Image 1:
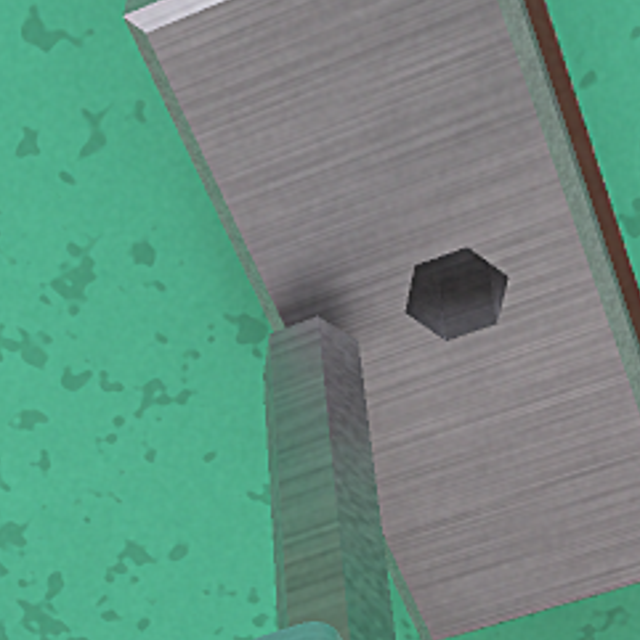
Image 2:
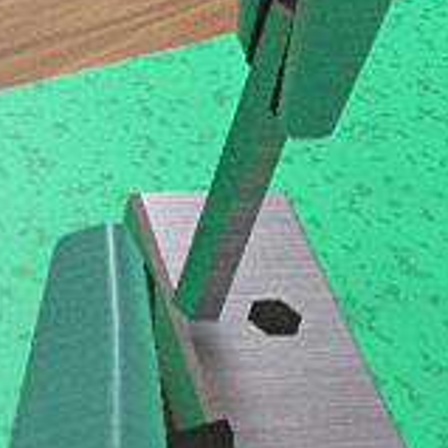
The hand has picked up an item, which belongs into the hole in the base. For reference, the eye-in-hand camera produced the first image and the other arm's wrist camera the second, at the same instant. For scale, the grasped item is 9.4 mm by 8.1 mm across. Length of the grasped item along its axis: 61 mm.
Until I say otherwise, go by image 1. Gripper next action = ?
Swing the item's rear end 3° left and 5° towards the camera, pivoting on its tip. Move the item 14 mm right and 4 mm towards the camera. Then push it straight in.
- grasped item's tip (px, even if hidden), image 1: (310, 354)
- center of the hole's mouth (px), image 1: (456, 294)
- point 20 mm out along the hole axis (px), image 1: (471, 417)
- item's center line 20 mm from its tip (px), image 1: (323, 497)
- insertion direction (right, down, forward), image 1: [0.04, -0.62, 0.78]
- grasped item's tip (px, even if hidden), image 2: (197, 304)
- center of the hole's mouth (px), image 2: (274, 317)
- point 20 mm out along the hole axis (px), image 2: (303, 226)
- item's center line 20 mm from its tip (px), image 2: (227, 219)
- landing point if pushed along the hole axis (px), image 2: (193, 317)
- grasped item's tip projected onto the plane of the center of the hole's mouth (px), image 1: (310, 338)
